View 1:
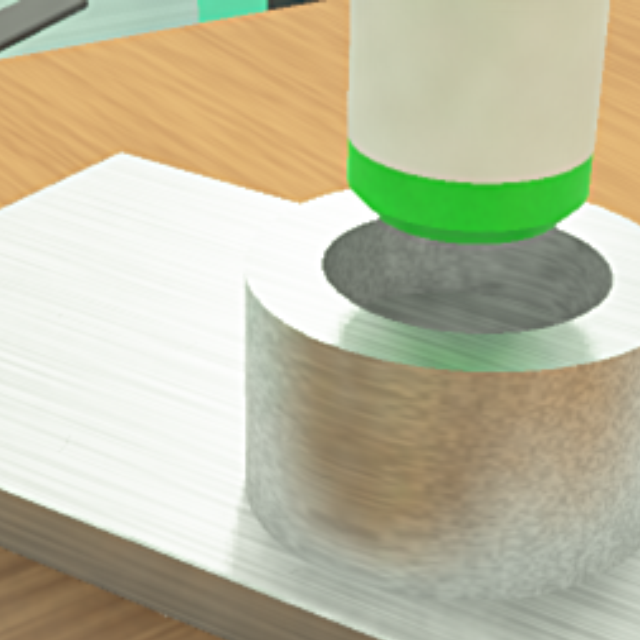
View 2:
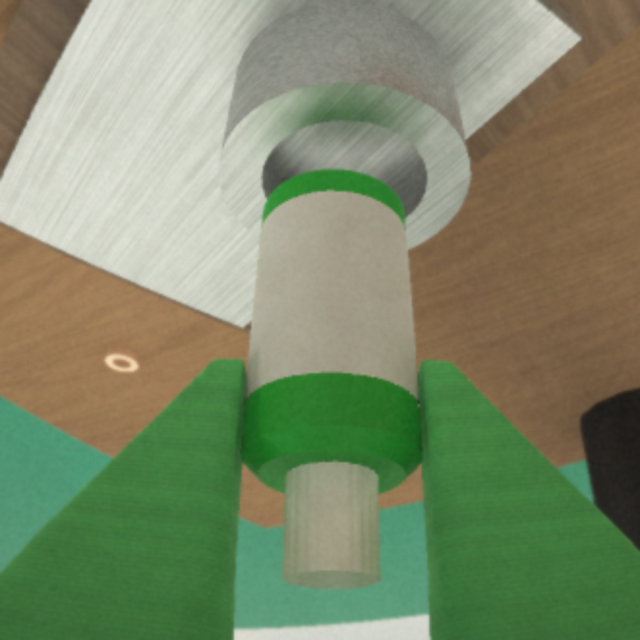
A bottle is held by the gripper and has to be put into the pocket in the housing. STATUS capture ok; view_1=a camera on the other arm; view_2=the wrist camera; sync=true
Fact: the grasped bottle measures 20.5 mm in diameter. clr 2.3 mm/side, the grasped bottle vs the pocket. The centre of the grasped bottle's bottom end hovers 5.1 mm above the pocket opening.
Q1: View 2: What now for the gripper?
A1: It's lined up and straight, so push it straight in.
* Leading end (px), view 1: (466, 204)
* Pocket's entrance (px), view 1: (467, 267)
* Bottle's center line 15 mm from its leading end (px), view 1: (478, 28)
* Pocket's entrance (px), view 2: (344, 183)
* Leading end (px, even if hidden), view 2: (333, 209)
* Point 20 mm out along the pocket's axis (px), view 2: (344, 291)
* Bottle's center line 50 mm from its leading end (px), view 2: (331, 556)
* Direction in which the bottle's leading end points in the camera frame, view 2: [-0.01, -0.69, 0.72]
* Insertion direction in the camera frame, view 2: [-0.01, -0.69, 0.72]
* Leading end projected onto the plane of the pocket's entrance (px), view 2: (334, 184)
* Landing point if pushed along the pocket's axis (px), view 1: (462, 259)
